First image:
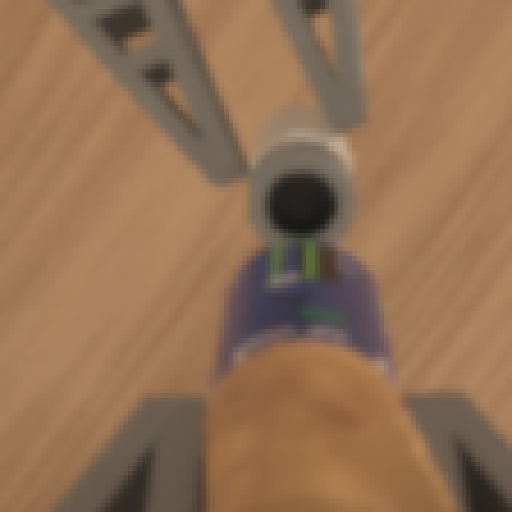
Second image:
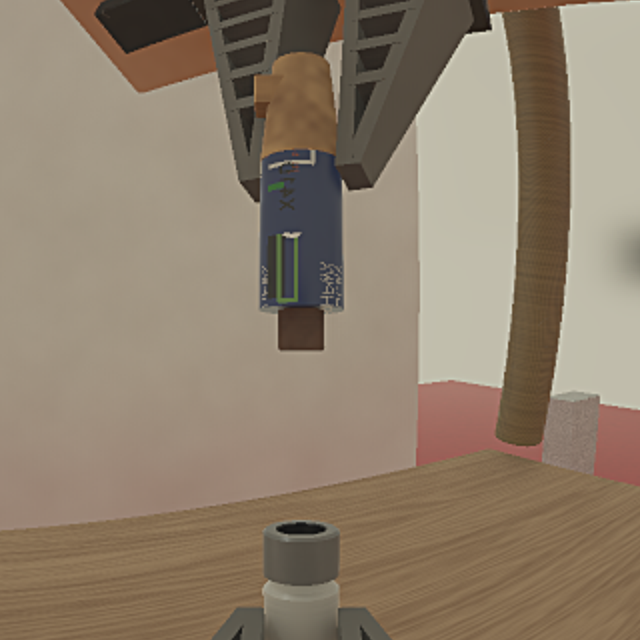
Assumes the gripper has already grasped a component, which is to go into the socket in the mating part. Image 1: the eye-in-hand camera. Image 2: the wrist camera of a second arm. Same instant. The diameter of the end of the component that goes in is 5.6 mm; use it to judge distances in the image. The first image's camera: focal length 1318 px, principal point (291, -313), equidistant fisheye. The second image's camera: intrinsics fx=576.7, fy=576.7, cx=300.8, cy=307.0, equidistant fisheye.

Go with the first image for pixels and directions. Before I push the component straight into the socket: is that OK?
Yes. It's lined up and straight, so guide it straight in.
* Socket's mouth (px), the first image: (301, 205)
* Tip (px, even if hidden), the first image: (302, 288)
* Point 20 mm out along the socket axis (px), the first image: (302, 279)
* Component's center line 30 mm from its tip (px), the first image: (305, 484)
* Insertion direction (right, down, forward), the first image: [0.00, 0.12, 0.99]
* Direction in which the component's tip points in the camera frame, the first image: [0.00, 0.12, 0.99]
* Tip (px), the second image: (301, 350)
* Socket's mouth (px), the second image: (301, 528)
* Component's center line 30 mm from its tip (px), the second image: (301, 120)
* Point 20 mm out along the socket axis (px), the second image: (301, 366)
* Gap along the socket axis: 22 mm
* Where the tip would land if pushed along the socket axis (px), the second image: (301, 528)
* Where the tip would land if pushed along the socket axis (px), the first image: (301, 205)
